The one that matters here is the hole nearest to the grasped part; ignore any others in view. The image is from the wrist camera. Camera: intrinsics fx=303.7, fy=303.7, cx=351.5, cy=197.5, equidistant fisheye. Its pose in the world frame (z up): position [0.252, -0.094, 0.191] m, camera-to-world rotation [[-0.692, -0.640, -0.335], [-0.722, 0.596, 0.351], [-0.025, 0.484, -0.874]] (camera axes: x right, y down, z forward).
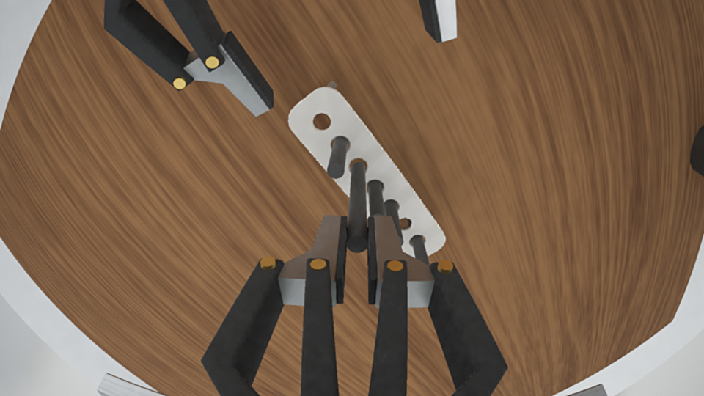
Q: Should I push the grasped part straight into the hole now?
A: Yes. It's lined up and straight, so push it straight in.
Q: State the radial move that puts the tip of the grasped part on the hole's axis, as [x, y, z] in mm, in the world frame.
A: [0.3, -0.3, 0.0]
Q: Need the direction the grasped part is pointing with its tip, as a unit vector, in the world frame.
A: [0.00, 0.00, -1.00]
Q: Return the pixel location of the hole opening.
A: (358, 167)
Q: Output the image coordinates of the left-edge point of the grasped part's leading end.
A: (351, 168)
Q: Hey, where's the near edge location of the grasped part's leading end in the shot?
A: (358, 161)
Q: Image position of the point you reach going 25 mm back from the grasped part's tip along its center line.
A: (357, 188)
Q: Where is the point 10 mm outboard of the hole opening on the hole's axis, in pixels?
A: (358, 174)
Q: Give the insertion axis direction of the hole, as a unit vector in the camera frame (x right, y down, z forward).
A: [0.03, -0.48, 0.87]
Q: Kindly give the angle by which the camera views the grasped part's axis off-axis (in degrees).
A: 23
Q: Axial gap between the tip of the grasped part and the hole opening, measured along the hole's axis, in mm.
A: 0.7 mm
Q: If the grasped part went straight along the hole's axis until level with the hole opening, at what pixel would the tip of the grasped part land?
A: (358, 167)
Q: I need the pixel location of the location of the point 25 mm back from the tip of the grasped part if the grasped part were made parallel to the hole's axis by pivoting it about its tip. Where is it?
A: (357, 188)
